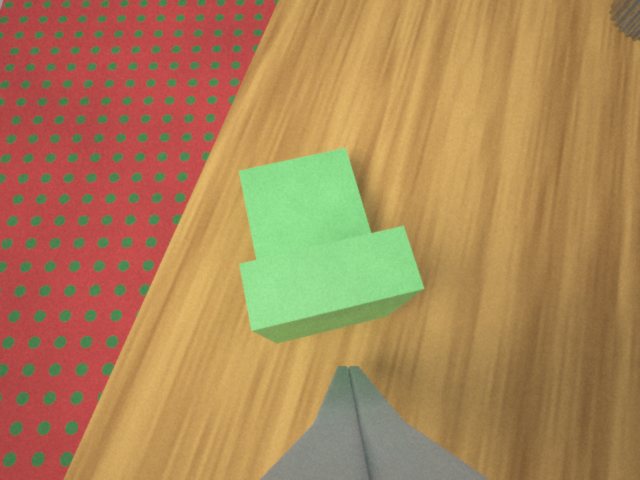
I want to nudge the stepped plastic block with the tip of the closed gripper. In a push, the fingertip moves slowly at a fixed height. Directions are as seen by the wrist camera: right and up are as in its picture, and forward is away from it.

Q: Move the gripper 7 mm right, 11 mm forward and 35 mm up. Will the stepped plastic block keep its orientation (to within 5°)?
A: No

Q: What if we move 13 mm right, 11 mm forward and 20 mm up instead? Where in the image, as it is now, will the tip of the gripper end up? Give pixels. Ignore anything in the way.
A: (378, 322)

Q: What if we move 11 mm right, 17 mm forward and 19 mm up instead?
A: (369, 321)

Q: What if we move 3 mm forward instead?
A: (347, 377)

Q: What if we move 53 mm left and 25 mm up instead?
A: (209, 314)
